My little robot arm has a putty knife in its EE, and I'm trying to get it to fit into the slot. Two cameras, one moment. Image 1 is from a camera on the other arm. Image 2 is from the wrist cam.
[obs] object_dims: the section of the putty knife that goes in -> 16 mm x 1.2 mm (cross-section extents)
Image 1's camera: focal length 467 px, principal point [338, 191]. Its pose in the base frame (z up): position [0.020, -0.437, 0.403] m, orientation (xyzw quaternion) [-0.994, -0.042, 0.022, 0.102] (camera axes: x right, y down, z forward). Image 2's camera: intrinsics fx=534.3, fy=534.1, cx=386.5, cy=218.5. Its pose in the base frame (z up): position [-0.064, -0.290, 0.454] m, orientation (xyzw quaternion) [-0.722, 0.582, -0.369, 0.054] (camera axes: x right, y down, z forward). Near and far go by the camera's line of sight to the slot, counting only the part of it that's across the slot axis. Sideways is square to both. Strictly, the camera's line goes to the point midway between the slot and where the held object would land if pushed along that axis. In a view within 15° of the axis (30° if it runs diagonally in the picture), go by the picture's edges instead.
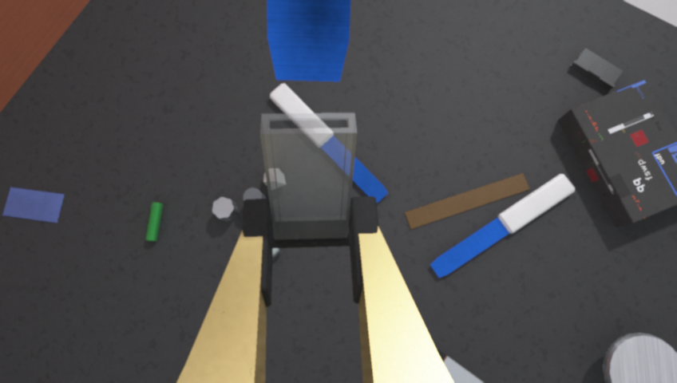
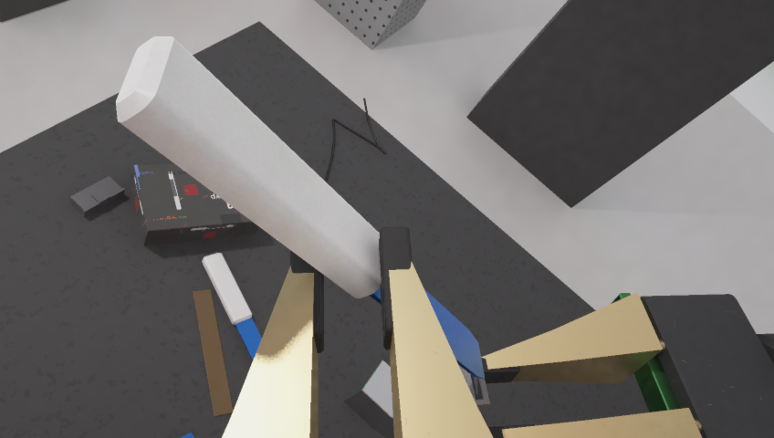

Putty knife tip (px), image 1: [308, 80]
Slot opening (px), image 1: [308, 123]
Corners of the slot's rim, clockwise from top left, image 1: [269, 119], [347, 118], [347, 126], [269, 127]
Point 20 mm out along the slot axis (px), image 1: [306, 46]
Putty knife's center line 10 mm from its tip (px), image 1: [308, 28]
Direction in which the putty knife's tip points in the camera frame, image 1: [-0.03, 0.94, 0.33]
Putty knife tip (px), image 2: [480, 360]
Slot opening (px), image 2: [474, 374]
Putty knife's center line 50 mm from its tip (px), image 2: [409, 300]
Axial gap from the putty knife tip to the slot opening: 12.0 mm
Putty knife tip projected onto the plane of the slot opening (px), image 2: [475, 374]
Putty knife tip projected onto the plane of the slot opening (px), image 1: [309, 123]

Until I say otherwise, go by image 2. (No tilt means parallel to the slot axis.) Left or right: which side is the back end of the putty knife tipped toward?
Left

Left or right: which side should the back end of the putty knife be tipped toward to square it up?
Right

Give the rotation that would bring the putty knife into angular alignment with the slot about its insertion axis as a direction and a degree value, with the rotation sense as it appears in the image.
anticlockwise 2 deg

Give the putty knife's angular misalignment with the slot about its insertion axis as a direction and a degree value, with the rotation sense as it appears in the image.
clockwise 2 deg

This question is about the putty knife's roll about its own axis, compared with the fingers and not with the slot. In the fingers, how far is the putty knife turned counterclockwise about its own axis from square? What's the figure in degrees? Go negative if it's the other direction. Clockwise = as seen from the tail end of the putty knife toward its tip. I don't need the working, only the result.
0

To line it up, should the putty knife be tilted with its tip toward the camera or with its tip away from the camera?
Tilt it 17° with its tip toward the camera.

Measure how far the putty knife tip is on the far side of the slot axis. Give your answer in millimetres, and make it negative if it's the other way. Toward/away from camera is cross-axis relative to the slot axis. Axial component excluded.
0.2

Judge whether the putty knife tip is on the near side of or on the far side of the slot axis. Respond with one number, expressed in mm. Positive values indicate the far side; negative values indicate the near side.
0.2
